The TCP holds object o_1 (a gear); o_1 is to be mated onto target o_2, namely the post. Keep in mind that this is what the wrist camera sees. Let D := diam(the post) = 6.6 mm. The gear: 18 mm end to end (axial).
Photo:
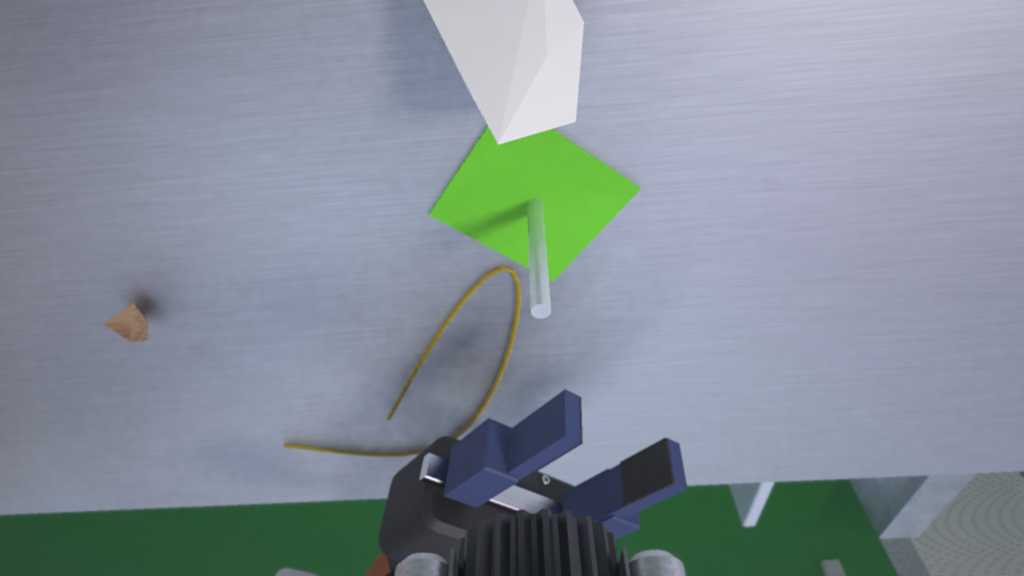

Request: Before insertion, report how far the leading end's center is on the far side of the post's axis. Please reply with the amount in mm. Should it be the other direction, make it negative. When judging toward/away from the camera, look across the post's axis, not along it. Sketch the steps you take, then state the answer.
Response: Leading end at (537, 545), post at (540, 311)
Gap along the axis ≈ 76.5 mm
Pushed straight on, it lands at (529, 305)
Its miss has a component of 6.6 px nearer to the camera
Scale that way ≈ 2.24 px/mm
Offset = 6.6 / 2.24 = 2.9 mm
So: -2.9
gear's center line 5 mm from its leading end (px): (538, 570)
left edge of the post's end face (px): (530, 311)
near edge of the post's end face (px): (540, 304)
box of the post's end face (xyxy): [530, 304, 551, 318]
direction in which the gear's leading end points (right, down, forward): [0.00, -0.65, 0.76]
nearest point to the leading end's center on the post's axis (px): (554, 551)
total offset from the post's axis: 4.7 mm
